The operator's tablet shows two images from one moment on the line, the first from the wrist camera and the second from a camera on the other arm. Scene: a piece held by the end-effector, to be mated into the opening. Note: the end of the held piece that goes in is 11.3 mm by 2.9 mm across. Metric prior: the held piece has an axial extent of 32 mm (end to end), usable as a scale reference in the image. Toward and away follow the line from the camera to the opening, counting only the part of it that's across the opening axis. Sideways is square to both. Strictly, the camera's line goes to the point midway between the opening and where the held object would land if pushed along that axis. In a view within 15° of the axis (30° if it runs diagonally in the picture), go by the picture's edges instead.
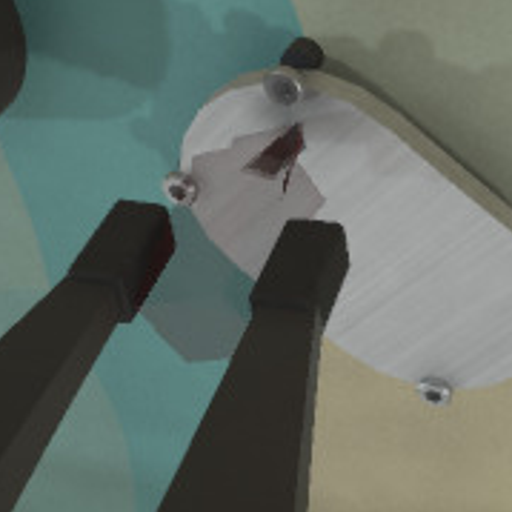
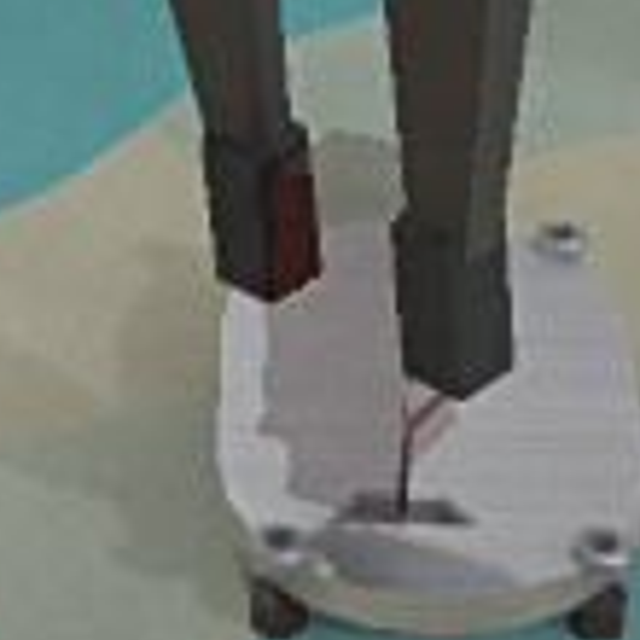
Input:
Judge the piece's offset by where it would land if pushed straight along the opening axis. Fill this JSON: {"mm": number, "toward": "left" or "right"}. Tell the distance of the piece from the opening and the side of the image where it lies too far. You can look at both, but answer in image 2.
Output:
{"mm": 4.1, "toward": "left"}
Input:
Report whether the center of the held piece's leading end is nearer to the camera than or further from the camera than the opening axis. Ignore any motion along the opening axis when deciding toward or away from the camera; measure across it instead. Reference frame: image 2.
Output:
Nearer
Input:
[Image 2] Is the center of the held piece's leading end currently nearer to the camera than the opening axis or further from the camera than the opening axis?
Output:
Nearer
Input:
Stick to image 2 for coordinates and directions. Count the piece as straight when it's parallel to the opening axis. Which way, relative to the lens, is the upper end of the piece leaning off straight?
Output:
Away from the lens
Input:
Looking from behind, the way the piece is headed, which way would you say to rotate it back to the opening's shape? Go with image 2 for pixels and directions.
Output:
Counterclockwise.
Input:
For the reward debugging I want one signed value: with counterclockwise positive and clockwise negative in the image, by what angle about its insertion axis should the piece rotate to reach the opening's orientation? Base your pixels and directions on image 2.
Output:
26°
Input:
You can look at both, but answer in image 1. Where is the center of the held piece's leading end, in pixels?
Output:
[274, 137]
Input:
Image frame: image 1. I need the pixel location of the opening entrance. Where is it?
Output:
[279, 156]
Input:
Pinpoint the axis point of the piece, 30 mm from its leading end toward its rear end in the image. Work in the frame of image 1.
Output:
[208, 317]
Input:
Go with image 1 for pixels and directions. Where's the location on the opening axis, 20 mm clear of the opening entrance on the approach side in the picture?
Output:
[221, 249]
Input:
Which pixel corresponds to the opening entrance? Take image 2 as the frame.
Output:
[398, 508]
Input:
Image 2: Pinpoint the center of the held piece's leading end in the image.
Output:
[351, 505]
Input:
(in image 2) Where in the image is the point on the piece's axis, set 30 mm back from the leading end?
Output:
[375, 186]
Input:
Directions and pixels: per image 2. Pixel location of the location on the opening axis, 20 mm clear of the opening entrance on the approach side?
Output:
[404, 321]
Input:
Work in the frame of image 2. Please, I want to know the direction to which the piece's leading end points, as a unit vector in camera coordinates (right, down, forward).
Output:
[-0.04, 0.92, 0.39]
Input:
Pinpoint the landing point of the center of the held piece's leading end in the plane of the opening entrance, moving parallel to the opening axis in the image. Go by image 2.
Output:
[350, 527]
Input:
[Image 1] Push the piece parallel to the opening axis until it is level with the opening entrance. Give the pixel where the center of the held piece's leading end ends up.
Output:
[281, 126]
